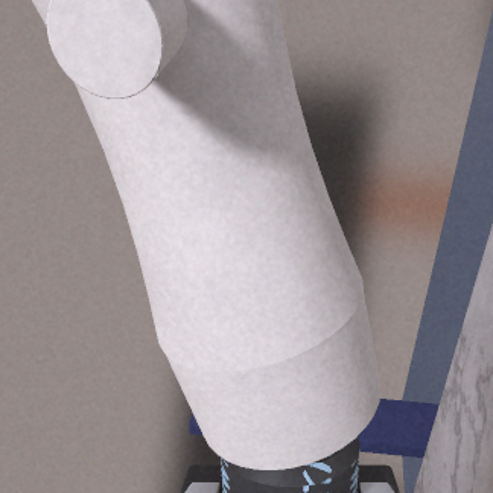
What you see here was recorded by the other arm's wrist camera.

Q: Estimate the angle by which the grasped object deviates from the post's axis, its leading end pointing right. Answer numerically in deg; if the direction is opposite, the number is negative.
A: 13

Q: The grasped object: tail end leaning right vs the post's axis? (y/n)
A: no

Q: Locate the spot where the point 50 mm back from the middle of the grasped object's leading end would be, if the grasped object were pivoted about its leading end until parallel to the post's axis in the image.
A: [289, 37]

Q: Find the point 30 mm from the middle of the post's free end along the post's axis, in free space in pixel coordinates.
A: [289, 250]

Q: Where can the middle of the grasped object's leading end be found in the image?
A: [289, 399]

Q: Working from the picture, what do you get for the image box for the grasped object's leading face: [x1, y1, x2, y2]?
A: [202, 343, 380, 471]

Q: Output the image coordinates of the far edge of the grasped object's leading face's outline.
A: [285, 346]

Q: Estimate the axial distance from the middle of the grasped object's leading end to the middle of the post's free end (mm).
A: 6 mm

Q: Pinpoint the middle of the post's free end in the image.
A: [289, 431]

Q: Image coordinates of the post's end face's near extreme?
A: [289, 467]

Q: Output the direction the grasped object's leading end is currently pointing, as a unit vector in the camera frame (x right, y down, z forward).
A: [0.23, 0.78, 0.58]

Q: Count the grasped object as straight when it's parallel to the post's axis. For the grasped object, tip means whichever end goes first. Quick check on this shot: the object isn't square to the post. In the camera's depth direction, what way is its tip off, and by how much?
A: Away from the camera, 11°

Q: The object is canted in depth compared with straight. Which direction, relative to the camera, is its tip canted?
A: Away from the camera

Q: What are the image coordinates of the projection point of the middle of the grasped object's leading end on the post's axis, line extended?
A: [289, 399]
